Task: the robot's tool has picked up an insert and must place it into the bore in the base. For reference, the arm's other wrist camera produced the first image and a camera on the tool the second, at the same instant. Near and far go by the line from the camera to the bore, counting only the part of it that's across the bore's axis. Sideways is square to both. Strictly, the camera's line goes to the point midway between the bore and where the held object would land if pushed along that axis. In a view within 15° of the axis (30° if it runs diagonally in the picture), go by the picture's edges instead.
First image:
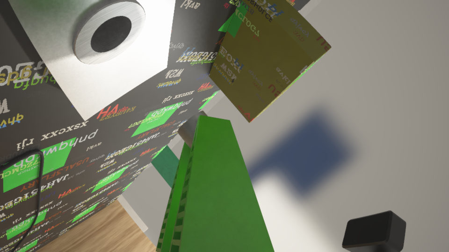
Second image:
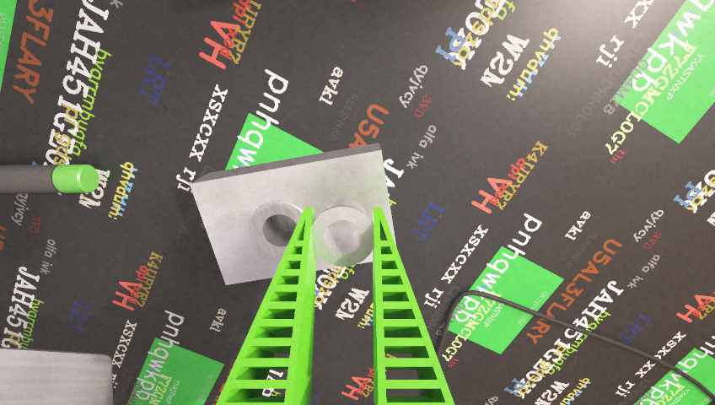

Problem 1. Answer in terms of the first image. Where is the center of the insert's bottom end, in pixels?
[190, 121]

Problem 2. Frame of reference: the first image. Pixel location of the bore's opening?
[111, 34]

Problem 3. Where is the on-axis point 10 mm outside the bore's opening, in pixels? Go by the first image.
[124, 51]

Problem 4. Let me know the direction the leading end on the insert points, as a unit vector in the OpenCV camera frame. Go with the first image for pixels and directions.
[-0.64, -0.76, 0.11]

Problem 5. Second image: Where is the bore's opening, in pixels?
[280, 230]

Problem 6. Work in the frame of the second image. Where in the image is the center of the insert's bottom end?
[345, 218]

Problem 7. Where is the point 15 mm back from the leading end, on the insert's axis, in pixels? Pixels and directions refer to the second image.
[343, 234]

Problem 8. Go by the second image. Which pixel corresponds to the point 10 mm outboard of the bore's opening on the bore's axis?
[276, 239]

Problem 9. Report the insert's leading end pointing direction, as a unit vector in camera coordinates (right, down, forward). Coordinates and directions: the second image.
[0.00, -0.34, 0.94]

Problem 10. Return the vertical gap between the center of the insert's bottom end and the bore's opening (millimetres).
39 mm

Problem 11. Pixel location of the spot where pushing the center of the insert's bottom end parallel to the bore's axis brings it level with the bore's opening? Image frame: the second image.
[348, 190]

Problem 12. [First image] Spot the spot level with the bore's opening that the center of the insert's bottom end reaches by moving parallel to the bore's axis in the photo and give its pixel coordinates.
[145, 66]

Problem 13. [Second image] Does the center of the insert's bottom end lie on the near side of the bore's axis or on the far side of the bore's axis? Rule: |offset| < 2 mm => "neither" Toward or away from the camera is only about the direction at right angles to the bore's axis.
near side

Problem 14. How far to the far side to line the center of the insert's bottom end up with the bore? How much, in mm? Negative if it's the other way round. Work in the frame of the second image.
33
